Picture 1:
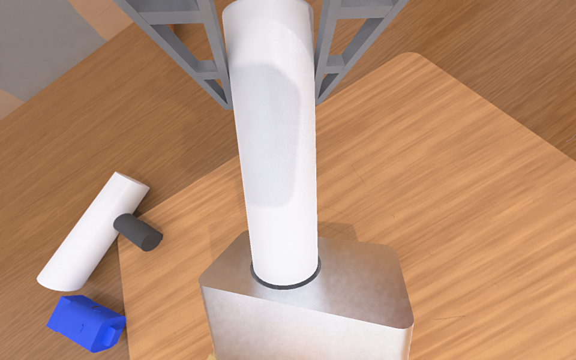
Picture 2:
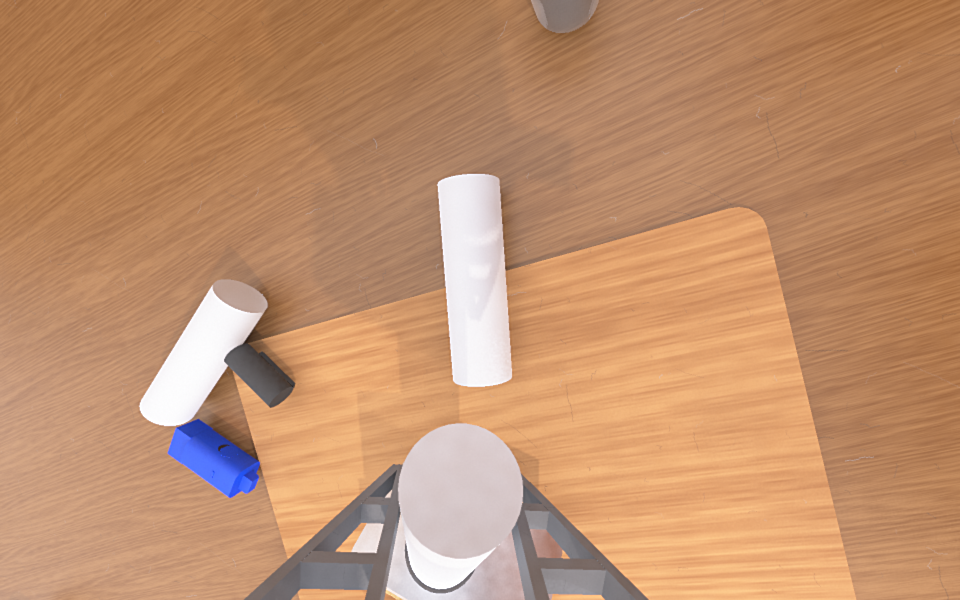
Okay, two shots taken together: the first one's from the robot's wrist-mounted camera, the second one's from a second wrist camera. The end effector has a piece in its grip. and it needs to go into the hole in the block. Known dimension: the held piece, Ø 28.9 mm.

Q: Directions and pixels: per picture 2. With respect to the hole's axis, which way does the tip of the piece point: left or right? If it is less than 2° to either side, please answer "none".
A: none
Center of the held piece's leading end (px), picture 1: (285, 261)
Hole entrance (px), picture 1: (285, 262)
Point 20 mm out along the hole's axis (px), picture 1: (282, 223)
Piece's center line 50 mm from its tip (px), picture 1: (277, 151)
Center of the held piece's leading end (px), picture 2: (442, 545)
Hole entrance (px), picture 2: (442, 546)
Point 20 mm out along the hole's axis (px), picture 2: (445, 538)
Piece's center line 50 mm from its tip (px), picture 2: (450, 521)
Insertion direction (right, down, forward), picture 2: [-0.12, 0.65, 0.75]
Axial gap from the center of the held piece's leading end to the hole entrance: 1 mm
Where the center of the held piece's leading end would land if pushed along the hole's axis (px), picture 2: (442, 546)
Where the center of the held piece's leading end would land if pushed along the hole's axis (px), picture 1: (285, 263)
